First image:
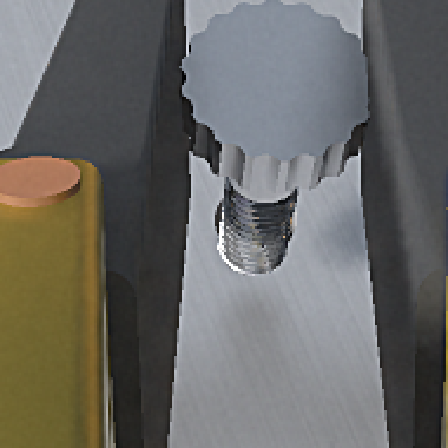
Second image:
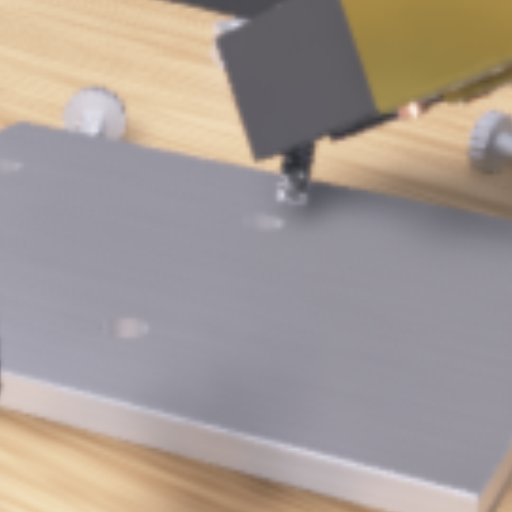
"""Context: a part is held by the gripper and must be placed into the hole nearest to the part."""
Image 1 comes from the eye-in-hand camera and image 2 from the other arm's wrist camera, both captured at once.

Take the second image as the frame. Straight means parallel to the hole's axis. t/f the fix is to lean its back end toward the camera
true
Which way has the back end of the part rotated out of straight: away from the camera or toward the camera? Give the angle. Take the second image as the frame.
Away from the camera, 4°
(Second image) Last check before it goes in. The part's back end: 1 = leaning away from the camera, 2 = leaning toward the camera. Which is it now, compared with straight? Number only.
1
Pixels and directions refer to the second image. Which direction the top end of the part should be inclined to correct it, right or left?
It should be inclined to the left.
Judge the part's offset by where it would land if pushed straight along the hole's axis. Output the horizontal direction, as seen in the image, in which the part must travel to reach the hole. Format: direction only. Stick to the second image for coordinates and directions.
left
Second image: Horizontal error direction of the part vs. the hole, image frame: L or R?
R
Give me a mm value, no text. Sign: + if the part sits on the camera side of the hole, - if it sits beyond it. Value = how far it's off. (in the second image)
4.4
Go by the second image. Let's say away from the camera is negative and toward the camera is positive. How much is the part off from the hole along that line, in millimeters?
+4.4 mm
